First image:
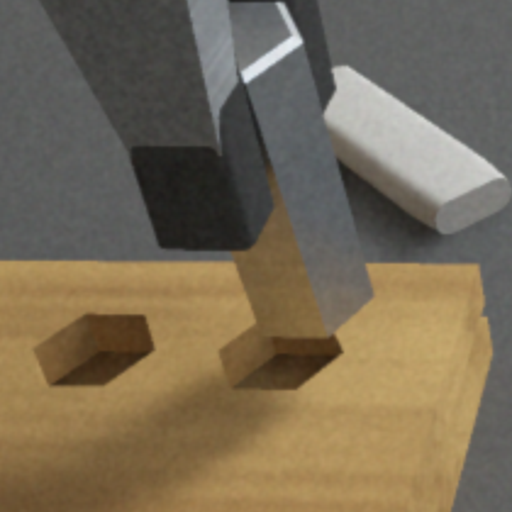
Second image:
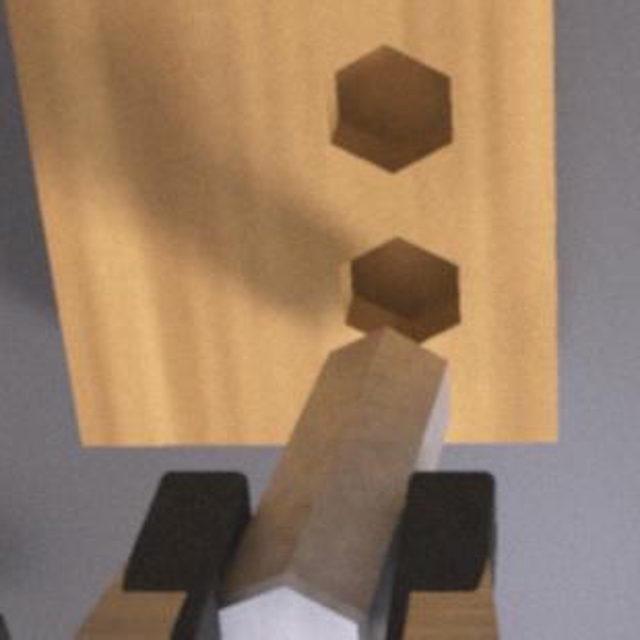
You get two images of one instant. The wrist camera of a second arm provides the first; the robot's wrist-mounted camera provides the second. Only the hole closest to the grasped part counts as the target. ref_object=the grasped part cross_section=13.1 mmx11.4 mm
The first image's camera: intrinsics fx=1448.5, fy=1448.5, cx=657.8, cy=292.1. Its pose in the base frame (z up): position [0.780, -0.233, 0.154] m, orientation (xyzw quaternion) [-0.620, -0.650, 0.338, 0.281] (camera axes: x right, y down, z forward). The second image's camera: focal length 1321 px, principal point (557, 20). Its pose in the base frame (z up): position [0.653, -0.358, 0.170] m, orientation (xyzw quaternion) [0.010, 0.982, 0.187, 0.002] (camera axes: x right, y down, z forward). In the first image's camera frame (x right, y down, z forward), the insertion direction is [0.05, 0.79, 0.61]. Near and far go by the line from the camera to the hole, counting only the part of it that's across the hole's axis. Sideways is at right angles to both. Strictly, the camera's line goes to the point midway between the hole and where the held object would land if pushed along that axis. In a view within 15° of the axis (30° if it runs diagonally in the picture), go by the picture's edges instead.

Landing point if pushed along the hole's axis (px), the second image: (400, 336)
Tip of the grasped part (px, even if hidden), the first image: (311, 299)
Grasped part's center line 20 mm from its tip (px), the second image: (333, 535)
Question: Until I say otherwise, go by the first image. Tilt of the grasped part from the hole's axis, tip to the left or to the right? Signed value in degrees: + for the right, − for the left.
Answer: 3
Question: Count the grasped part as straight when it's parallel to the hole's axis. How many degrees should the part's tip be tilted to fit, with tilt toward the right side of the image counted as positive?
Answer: -3°
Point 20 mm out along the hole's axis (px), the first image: (235, 189)
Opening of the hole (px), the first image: (280, 351)
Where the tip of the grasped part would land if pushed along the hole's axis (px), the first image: (325, 354)
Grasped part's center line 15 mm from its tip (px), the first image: (273, 184)
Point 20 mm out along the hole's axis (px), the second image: (374, 428)
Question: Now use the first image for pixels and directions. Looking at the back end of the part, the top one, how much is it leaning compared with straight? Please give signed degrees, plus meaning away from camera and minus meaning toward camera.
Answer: -6°
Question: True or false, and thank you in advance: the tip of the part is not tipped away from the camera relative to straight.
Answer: False
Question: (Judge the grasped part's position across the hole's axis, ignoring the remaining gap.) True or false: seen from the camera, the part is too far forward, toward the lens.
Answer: True
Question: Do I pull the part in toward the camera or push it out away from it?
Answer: Push it out away from the camera, 2.4 mm.
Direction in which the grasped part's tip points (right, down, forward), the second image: [0.12, -0.37, 0.92]
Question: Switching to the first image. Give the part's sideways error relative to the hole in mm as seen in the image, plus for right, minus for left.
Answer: +4.3 mm
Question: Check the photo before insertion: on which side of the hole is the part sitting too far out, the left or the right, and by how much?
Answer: The right, 4.3 mm
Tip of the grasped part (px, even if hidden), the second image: (391, 381)
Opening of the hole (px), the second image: (400, 295)
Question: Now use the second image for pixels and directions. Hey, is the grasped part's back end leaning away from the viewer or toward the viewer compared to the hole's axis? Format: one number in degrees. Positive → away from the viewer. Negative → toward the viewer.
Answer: 1
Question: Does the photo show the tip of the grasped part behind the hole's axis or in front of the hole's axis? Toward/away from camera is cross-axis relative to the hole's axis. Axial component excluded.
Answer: Behind
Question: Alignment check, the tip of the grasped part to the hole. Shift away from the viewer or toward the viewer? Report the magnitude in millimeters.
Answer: 4.8 mm toward
